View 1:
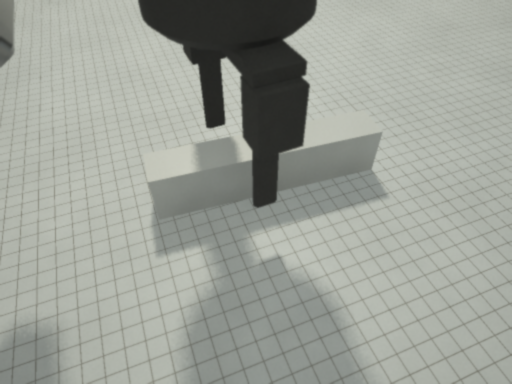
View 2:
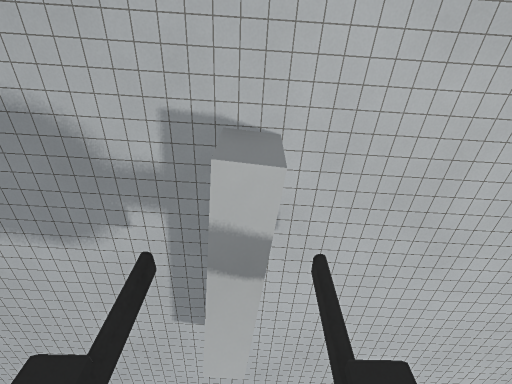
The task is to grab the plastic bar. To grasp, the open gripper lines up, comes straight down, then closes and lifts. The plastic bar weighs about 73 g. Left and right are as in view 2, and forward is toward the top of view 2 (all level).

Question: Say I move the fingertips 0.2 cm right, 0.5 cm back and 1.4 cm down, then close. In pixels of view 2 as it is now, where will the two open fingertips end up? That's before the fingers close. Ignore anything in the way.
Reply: (173, 246) and (311, 248)

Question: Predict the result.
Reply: It's held firmly, and lifts cleanly.
